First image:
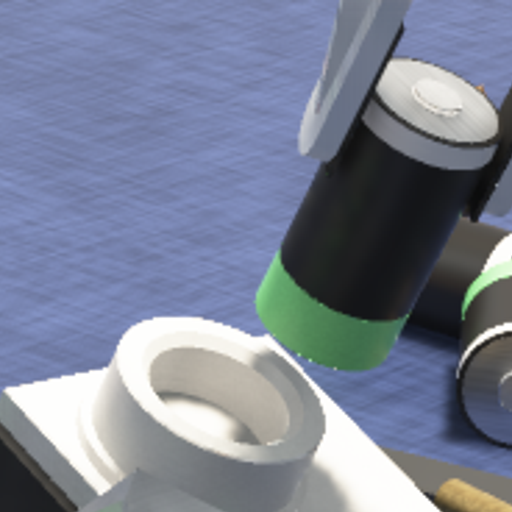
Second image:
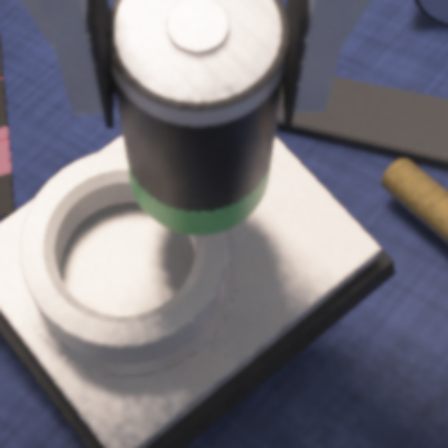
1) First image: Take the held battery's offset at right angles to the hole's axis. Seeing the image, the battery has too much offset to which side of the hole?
The right

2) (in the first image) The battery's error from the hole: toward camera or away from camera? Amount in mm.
Away from camera, 14 mm.

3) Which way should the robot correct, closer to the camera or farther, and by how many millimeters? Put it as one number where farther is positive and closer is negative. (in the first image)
-14 mm
